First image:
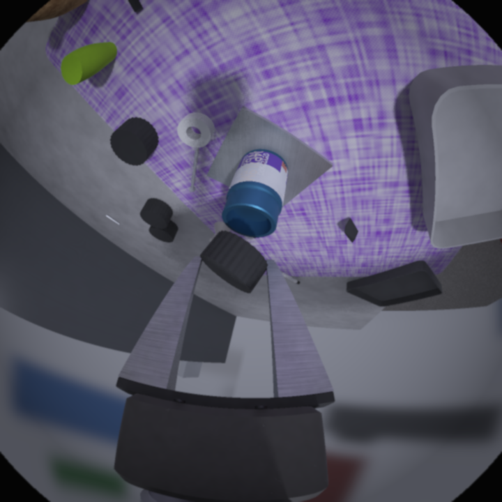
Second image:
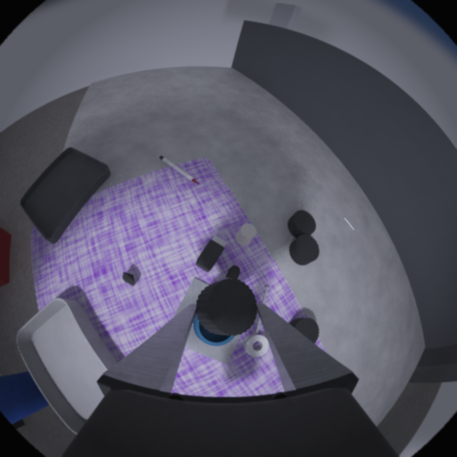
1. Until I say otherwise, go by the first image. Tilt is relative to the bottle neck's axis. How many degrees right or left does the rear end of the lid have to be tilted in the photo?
21° right.
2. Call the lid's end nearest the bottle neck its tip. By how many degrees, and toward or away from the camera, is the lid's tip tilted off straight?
5 degrees, toward the camera.
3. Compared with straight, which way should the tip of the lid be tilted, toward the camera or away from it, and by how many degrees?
Away from the camera, 5°
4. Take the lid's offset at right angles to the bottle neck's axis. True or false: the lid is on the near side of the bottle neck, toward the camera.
False
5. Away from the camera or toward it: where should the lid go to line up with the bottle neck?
Toward it
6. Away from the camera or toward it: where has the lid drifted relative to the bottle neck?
Away from it
